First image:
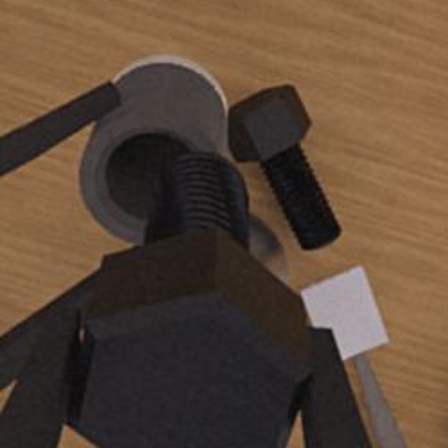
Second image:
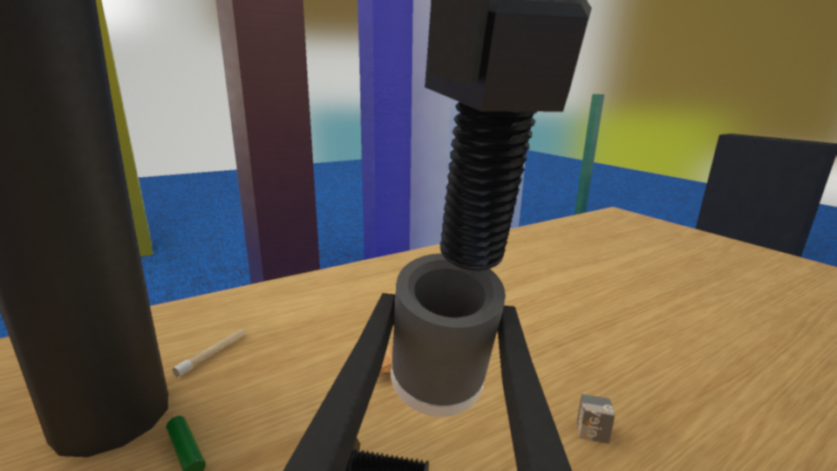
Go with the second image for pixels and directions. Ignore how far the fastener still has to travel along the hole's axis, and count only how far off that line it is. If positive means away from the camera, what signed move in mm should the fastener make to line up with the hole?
-9.6 mm
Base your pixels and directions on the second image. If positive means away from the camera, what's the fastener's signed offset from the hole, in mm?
+9.6 mm
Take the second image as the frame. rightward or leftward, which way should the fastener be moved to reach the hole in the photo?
leftward
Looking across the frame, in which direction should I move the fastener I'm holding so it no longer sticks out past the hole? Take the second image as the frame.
To the left.
